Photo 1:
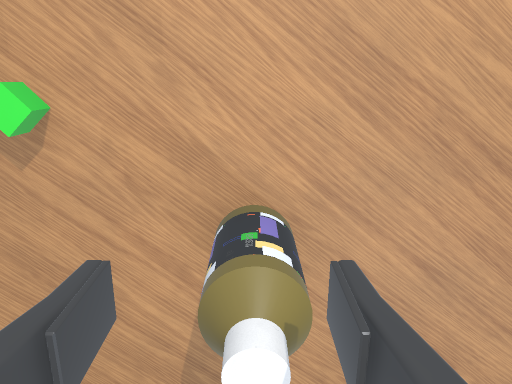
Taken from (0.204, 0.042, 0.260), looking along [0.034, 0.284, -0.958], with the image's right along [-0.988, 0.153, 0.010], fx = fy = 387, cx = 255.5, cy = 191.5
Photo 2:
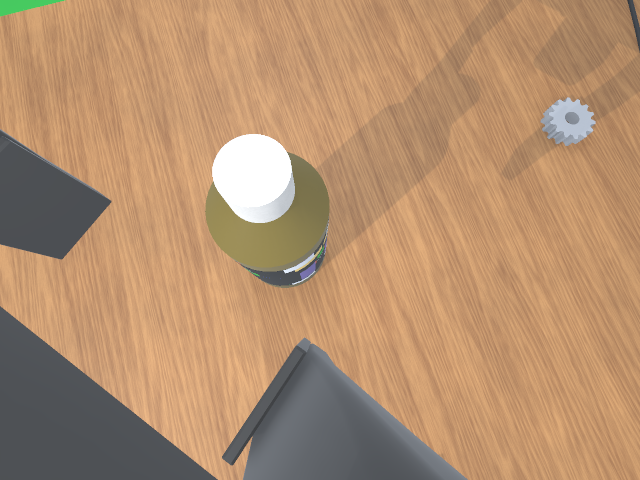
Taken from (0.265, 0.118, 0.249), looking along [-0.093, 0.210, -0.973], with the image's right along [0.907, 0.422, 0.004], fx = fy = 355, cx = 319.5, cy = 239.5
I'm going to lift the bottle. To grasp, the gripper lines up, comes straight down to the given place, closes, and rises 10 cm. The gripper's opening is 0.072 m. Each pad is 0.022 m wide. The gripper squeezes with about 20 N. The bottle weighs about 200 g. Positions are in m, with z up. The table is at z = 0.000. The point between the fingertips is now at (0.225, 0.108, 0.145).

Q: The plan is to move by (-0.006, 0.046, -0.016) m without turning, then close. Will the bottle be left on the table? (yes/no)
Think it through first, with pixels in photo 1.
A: Open fingertips: (170, 364) and (346, 364)
Their height above the table: 0.129 m
Way in: clear.
The fingers overlap it by 0.004 m from their tips.
Width at the pads: 0.027 m
Once gripped, the pads press on it head-on.
Weight: about 200 g
Center of mass: (254, 280), 0.003 m horizontally from the middle of where it's gripped
The pads can hold that.
Answer: no

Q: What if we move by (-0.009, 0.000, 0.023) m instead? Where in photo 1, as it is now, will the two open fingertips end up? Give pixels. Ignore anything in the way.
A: (118, 328) and (375, 328)

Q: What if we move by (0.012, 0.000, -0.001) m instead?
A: (80, 293) and (293, 293)

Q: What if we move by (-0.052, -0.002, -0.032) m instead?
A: (264, 226) and (439, 227)
